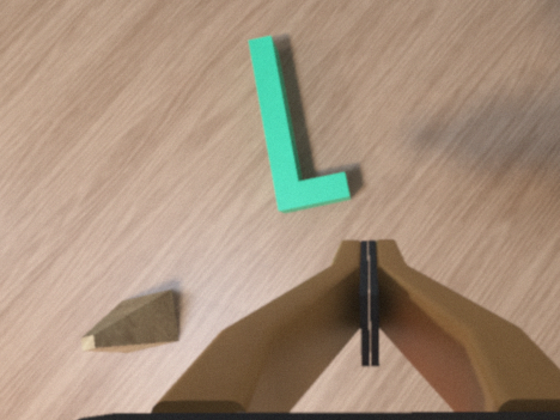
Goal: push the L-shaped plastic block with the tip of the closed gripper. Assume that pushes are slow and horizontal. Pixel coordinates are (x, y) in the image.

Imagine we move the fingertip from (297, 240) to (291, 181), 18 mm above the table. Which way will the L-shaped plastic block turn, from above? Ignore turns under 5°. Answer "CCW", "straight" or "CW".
straight

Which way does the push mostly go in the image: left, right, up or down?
up
